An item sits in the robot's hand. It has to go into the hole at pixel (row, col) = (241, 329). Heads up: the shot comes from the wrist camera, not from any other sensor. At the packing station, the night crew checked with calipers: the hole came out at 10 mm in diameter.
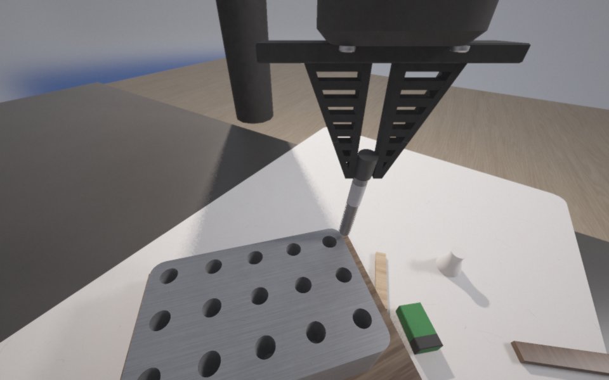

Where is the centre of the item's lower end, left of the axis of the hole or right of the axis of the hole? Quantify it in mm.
Right, 8.7 mm
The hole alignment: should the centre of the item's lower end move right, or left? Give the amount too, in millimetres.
Left, 8.7 mm
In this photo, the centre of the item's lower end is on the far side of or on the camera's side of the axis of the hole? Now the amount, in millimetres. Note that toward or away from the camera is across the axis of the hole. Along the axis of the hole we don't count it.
Far side, 7.2 mm
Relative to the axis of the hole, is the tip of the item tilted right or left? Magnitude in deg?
Left, 3°
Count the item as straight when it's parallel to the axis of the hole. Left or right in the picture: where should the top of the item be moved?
Left
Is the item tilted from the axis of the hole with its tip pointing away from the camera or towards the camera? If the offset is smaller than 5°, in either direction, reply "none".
Away
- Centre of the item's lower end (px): (344, 232)
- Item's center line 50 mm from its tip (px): (359, 181)
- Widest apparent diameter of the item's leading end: 11 px
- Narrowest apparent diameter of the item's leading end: 9 px
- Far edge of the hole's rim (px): (330, 236)
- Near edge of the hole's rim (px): (328, 247)
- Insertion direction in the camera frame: [-0.02, 0.76, 0.64]
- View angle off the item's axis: 34°
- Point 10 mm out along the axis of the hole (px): (330, 232)
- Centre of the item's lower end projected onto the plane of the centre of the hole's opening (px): (343, 236)
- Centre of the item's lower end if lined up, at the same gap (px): (329, 238)
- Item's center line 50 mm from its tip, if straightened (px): (355, 174)
